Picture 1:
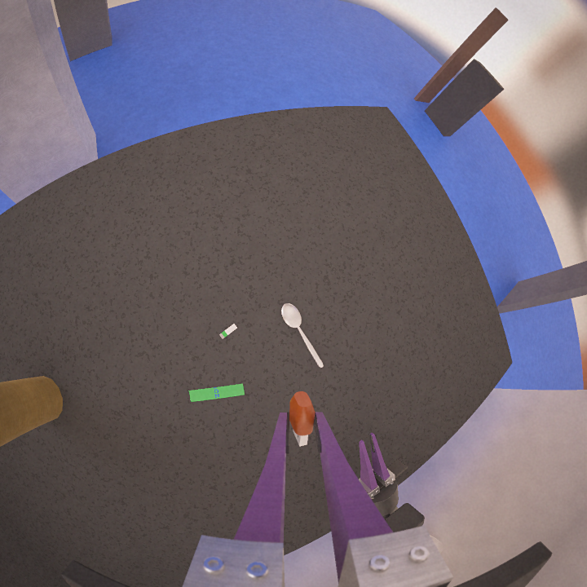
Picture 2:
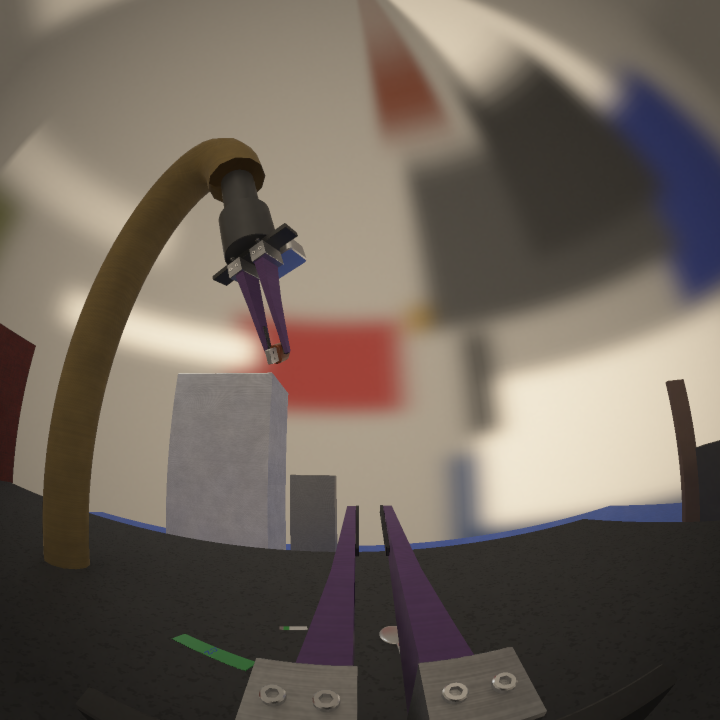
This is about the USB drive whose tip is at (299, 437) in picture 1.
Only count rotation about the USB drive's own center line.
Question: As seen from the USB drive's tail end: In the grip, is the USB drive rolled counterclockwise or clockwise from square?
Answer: Counterclockwise

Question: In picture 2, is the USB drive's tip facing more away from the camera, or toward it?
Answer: Toward
